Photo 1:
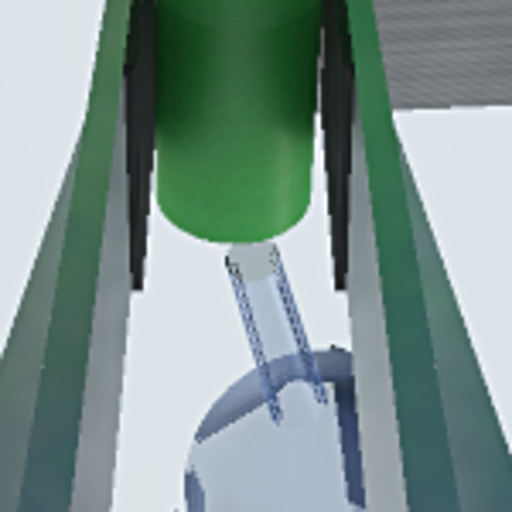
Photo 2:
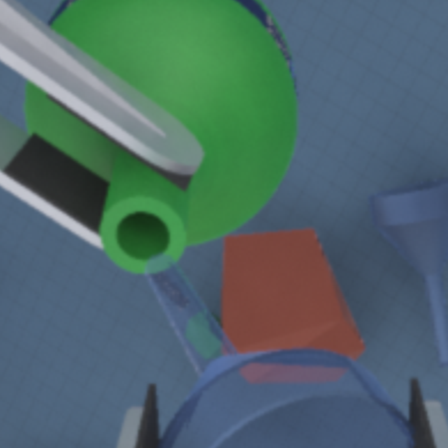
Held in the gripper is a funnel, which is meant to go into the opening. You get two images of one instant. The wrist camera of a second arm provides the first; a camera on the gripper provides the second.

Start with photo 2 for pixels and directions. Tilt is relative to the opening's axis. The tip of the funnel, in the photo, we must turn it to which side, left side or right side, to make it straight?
right

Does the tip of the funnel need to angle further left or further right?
Further right

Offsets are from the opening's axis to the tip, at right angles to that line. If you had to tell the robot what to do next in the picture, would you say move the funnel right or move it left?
I'd say move it left.
